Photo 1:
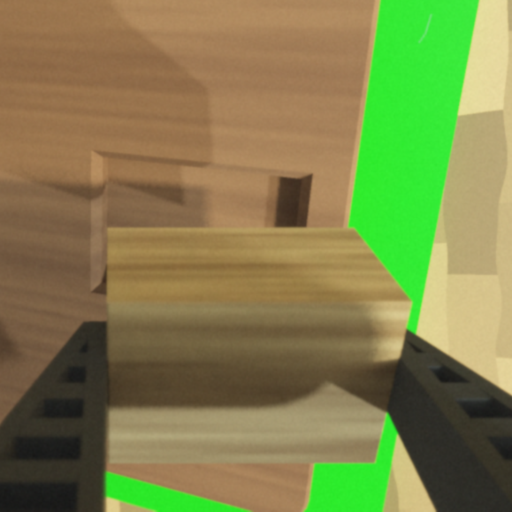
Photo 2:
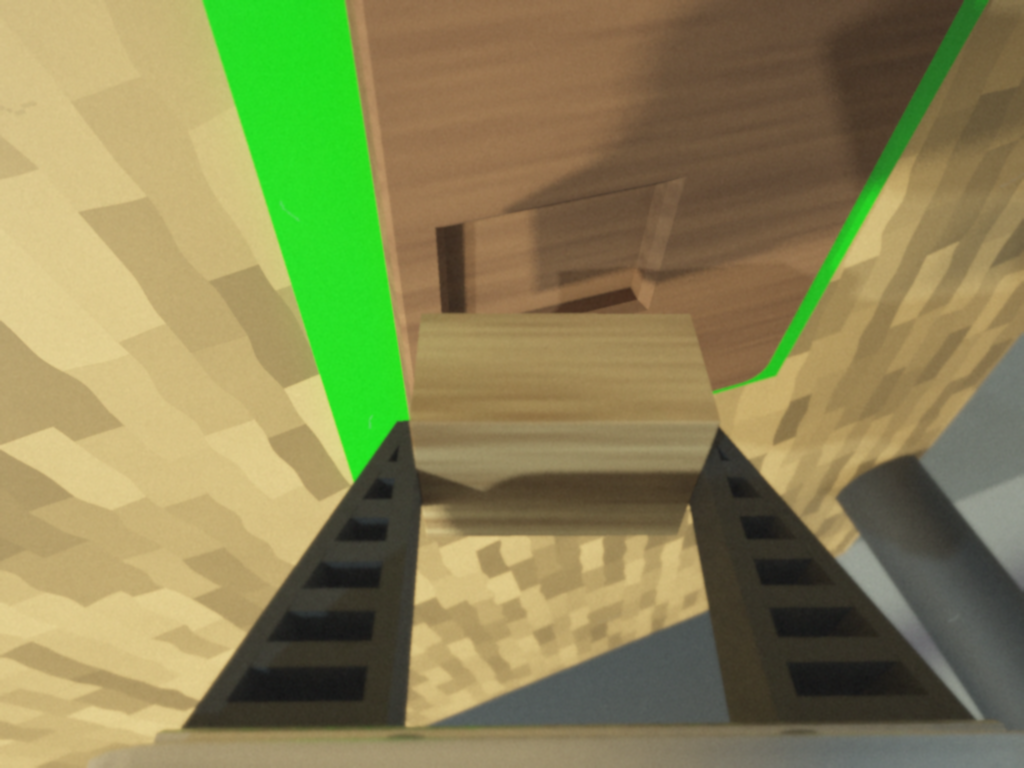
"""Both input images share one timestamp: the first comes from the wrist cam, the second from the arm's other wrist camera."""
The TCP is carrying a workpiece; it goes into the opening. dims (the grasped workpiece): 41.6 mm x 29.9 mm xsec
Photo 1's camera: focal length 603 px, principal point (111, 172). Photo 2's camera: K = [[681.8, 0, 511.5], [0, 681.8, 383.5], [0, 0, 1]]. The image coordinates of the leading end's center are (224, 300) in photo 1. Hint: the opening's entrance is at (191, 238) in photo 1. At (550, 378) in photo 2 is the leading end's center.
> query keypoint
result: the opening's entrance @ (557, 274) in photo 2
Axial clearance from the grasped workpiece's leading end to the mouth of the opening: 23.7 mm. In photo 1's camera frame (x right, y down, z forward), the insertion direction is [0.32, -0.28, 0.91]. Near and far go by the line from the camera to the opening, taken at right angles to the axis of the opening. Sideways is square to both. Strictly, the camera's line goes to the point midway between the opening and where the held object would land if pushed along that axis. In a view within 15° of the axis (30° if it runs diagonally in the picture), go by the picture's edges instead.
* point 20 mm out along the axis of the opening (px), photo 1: (170, 277)
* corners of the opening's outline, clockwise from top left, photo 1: (99, 159), (301, 181), (285, 319), (98, 286)
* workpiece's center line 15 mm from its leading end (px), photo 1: (240, 356)
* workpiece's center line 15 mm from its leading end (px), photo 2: (555, 448)
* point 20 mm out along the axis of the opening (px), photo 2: (598, 350)
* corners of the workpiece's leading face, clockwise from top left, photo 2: (421, 312), (689, 312), (656, 432), (434, 432)
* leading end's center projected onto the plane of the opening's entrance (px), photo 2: (505, 283)
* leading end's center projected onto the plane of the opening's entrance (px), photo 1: (240, 248)
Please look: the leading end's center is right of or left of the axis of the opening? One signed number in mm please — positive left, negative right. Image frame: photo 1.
-10.5
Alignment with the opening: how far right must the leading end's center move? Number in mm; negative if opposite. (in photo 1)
-10.5
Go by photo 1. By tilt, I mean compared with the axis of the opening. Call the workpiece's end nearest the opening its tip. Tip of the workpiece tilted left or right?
Left
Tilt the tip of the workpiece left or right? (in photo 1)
Right
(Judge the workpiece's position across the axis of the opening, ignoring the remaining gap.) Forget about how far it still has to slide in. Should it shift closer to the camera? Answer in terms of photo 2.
No
